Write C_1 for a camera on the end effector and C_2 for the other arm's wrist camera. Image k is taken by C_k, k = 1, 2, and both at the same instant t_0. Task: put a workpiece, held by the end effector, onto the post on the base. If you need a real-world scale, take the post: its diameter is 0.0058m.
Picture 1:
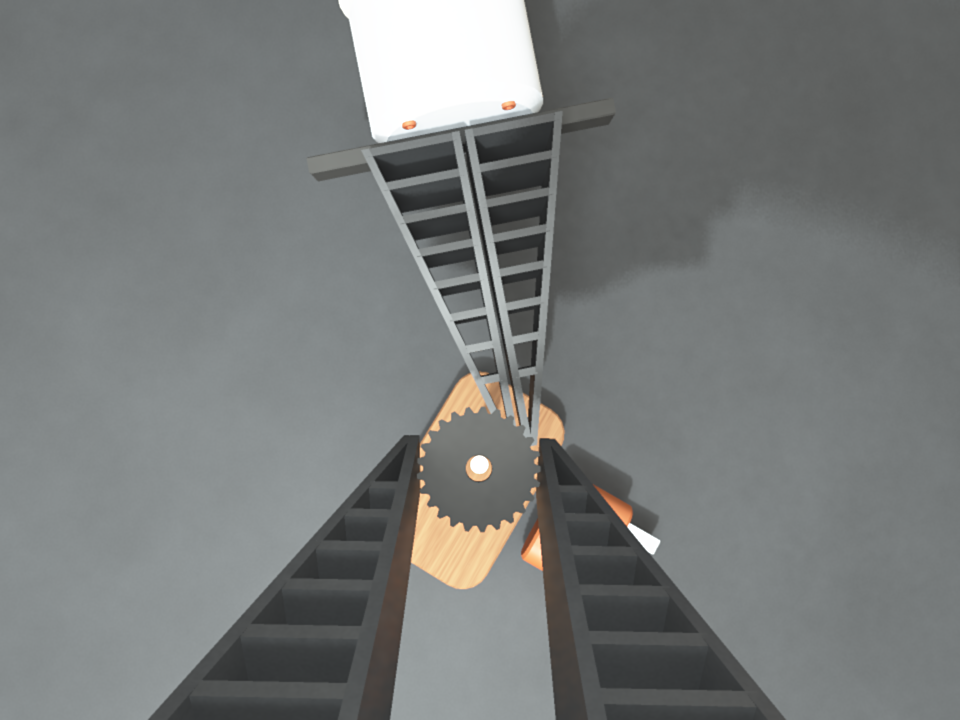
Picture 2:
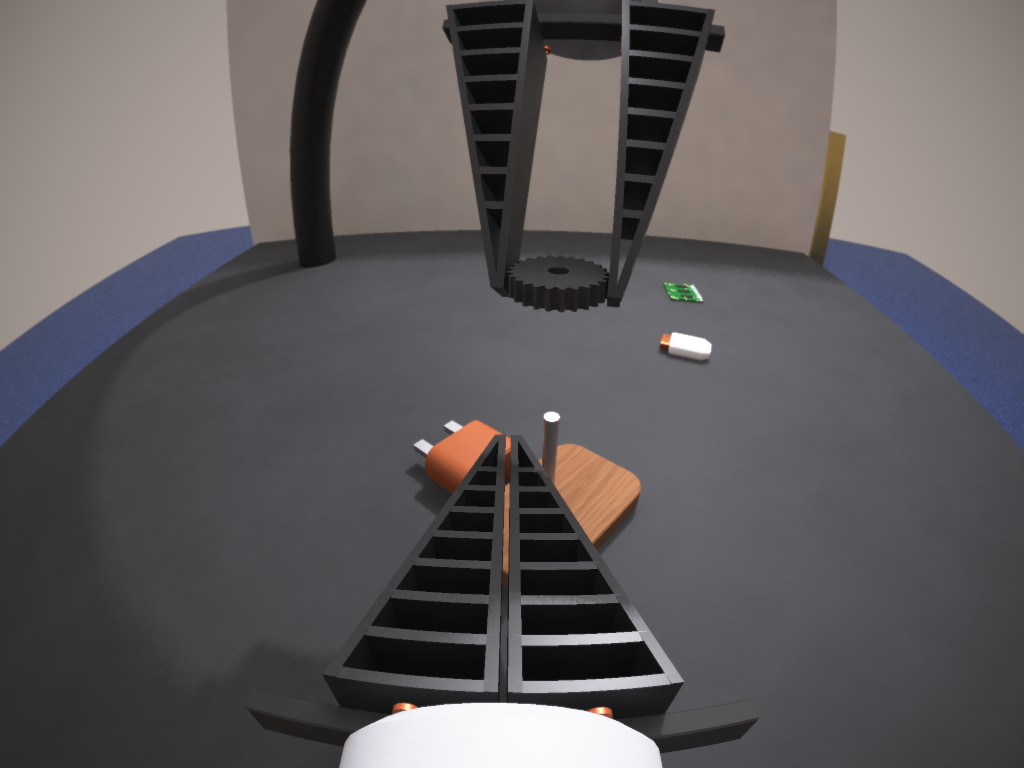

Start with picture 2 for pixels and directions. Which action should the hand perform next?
It's lined up and straight, so guide it straight on.
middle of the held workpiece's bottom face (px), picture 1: [478, 468]
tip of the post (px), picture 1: [479, 464]
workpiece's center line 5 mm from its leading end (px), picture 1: [478, 468]
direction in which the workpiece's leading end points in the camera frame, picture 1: [-0.01, 0.13, 0.99]
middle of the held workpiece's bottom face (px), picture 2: [557, 291]
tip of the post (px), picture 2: [551, 416]
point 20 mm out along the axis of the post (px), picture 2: [554, 371]
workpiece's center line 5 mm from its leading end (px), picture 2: [558, 277]
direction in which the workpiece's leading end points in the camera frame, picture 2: [0.01, 0.83, 0.55]
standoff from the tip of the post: 50 mm
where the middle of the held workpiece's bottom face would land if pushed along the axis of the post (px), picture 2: [552, 416]
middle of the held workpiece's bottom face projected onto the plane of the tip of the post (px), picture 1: [478, 464]
